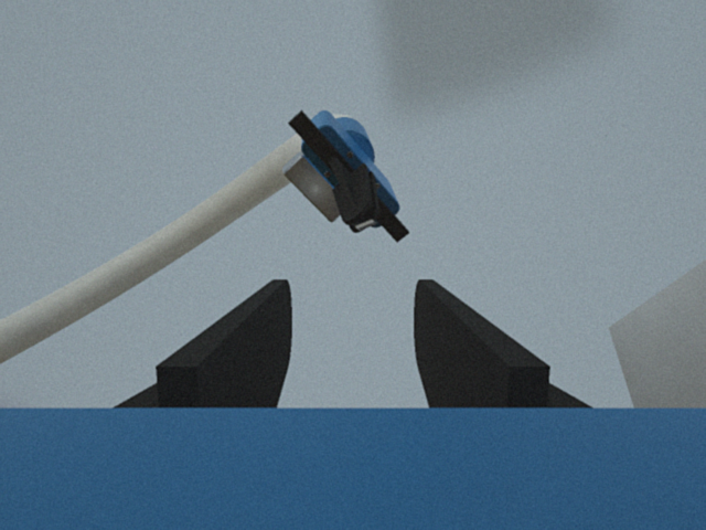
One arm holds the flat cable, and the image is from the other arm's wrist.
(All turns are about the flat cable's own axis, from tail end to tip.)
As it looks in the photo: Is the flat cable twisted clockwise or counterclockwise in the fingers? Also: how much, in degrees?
clockwise, 23°
